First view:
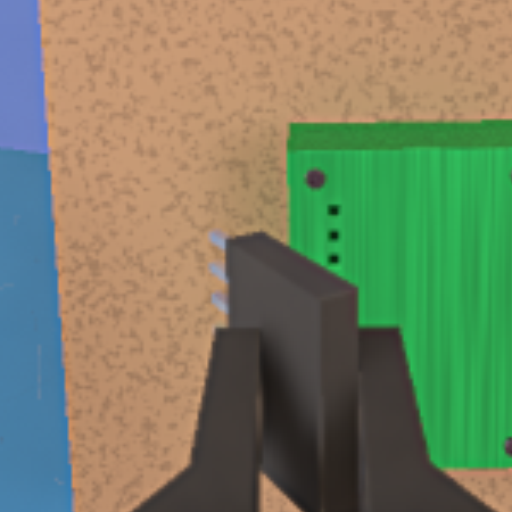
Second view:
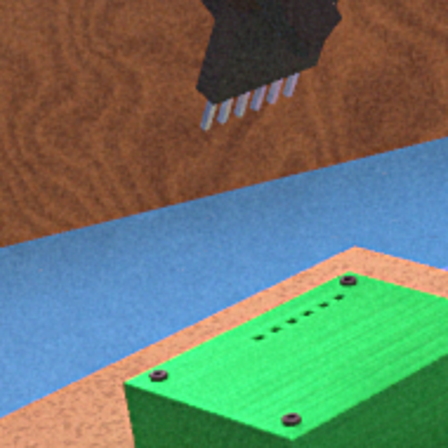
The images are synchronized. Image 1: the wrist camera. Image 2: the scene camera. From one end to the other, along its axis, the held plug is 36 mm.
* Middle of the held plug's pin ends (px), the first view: [216, 312]
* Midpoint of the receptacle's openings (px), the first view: [334, 272]
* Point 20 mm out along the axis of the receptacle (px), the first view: [338, 314]
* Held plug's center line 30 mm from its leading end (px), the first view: [317, 393]
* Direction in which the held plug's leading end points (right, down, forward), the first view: [-0.50, -0.15, 0.85]
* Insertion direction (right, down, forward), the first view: [0.01, -0.19, 0.98]
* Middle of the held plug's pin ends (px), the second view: [246, 110]
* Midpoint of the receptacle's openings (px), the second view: [299, 316]
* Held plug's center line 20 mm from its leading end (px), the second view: [267, 42]
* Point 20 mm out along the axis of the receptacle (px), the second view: [287, 234]
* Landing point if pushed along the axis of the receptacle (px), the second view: [272, 282]
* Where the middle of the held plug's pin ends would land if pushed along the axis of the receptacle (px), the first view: [234, 223]
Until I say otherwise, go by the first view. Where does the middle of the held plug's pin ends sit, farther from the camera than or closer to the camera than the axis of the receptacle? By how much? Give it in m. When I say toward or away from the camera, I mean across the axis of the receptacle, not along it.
Closer, 0.0095 m
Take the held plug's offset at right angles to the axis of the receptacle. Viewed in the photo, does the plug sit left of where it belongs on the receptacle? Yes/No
Yes
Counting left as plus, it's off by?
20.4 mm
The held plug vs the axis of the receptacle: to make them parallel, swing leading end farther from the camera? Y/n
No
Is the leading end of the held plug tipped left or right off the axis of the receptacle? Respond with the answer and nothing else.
Left
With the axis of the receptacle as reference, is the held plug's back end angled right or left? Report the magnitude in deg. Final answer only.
Right, 30 degrees
